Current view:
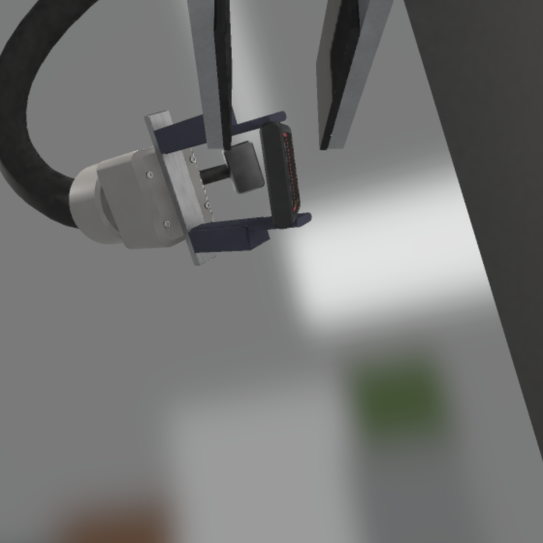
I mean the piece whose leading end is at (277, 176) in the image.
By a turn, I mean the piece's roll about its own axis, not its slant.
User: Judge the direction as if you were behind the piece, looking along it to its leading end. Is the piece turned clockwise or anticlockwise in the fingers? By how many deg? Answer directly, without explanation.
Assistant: 6.7 degrees anticlockwise
